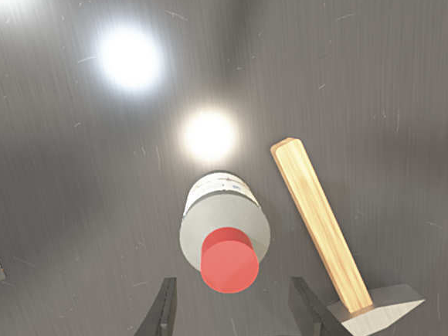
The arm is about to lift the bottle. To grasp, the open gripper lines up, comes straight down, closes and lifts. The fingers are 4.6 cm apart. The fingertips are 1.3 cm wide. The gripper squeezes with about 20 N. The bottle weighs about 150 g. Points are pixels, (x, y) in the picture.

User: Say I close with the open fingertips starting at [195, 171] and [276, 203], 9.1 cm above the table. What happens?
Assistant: The fingers miss it, and close on air.
